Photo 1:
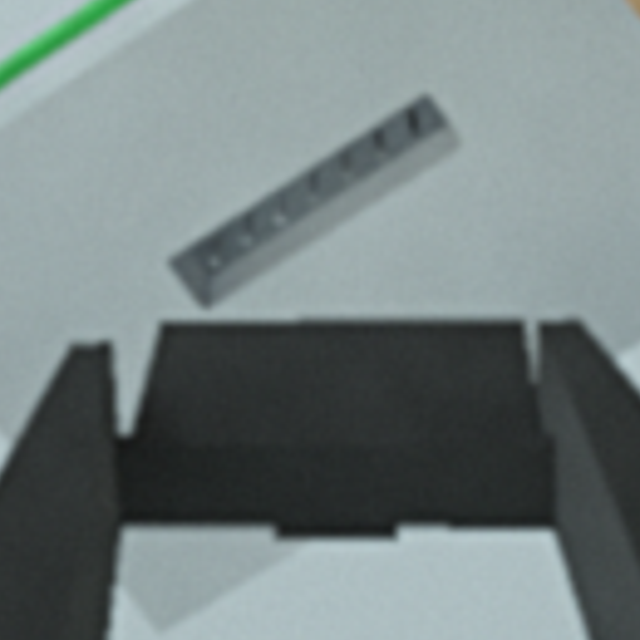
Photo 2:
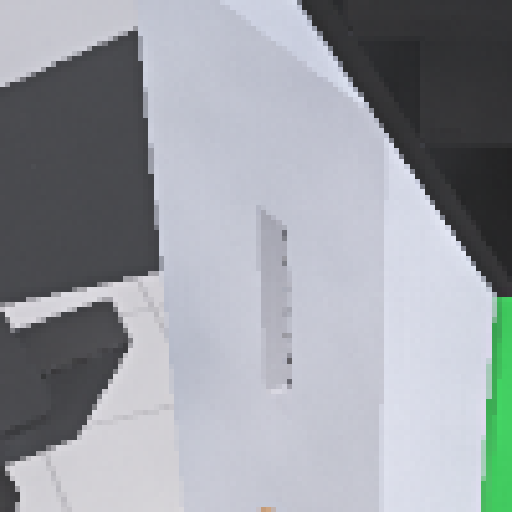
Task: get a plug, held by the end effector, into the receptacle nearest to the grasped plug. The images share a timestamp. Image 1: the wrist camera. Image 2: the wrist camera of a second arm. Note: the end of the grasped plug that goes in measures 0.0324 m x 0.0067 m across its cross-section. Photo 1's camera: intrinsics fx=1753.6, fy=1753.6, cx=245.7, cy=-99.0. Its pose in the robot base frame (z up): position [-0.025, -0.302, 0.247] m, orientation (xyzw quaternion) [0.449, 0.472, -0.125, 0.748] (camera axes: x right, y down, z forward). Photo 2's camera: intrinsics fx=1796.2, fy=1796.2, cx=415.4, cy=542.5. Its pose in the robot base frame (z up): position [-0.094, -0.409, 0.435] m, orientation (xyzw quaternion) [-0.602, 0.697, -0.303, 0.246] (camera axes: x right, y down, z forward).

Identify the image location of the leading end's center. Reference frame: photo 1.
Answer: [341, 351]
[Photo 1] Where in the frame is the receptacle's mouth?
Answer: [313, 203]
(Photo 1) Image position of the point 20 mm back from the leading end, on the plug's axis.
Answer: [334, 478]
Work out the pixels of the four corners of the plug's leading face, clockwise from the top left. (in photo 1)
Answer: [157, 318], [526, 315], [527, 384], [162, 386]
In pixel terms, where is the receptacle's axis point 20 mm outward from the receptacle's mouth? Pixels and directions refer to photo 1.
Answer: [314, 287]
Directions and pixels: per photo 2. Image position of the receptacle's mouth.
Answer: [275, 316]
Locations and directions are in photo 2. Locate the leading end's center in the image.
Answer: [93, 371]
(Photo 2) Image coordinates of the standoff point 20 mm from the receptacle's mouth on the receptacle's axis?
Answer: [149, 369]
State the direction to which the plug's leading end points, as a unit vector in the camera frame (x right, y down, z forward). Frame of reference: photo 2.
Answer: [0.80, -0.36, 0.48]
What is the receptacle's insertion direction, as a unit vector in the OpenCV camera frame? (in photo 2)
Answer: [0.80, -0.40, 0.44]
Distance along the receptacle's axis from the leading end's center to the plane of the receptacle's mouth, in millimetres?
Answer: 26.2 mm
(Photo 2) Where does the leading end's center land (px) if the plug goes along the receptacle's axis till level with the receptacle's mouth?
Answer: [259, 303]
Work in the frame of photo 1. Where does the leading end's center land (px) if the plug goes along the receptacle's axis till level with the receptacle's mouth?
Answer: [337, 233]
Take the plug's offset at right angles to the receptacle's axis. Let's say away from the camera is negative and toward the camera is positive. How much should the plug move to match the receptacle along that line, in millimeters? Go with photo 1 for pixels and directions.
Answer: +3.3 mm
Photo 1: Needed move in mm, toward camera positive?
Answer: 3.3 mm
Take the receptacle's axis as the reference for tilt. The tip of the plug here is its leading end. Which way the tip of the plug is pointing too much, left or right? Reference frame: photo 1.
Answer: It points too much to the right.
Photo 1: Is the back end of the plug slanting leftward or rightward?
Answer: It slants leftward.
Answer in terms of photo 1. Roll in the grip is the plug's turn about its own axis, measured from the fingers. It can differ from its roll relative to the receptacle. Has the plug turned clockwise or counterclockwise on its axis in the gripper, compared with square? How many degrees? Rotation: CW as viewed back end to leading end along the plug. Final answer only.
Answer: 0 deg
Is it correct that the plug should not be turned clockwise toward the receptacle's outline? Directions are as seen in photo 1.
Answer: Yes
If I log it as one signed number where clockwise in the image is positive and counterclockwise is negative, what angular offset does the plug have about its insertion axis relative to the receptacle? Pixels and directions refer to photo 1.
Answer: 32°
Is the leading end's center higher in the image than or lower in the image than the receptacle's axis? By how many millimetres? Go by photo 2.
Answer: higher, 2.5 mm
